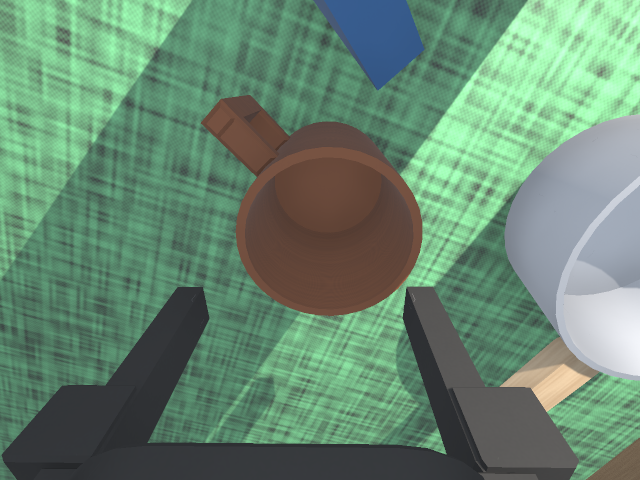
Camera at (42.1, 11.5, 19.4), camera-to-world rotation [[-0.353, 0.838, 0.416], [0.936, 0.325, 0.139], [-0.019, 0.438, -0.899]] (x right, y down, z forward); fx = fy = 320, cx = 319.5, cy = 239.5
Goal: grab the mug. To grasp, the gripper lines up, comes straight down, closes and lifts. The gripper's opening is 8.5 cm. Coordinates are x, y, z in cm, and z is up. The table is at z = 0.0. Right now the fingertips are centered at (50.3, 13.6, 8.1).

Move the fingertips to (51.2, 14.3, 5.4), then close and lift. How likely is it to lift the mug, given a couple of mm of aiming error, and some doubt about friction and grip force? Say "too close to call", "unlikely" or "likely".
unlikely
